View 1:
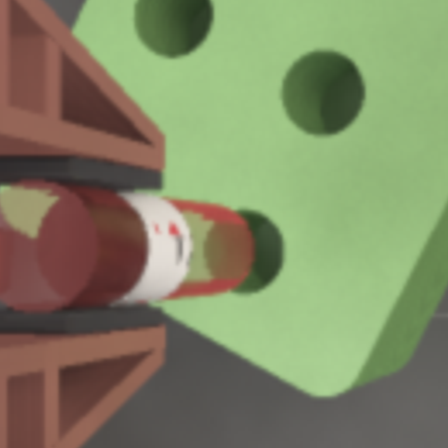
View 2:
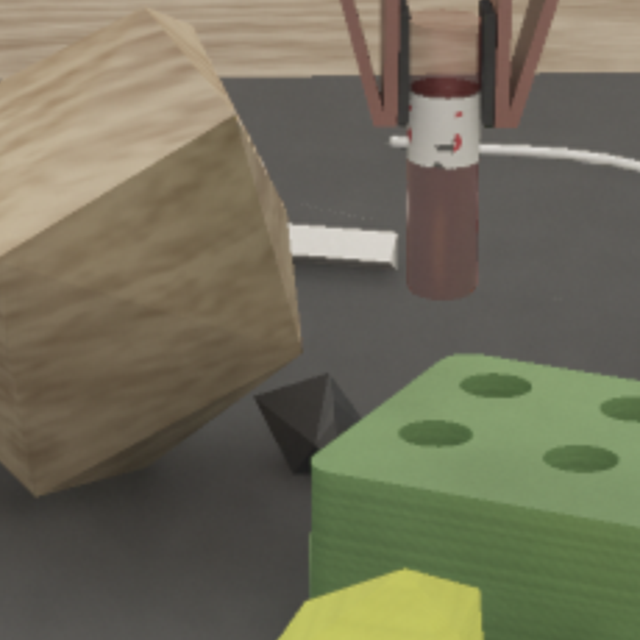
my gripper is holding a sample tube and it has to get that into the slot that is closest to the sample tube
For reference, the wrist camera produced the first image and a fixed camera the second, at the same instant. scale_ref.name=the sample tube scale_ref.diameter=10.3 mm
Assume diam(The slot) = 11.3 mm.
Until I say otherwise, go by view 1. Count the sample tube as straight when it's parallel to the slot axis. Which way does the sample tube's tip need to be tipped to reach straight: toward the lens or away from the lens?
Toward the lens, by 2°.

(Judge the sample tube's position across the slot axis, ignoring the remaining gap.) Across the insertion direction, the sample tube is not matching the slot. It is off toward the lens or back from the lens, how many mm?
Toward the lens, 5.2 mm.

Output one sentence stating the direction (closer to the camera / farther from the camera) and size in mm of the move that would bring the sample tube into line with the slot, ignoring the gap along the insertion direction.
Move it 5.2 mm farther from the camera.
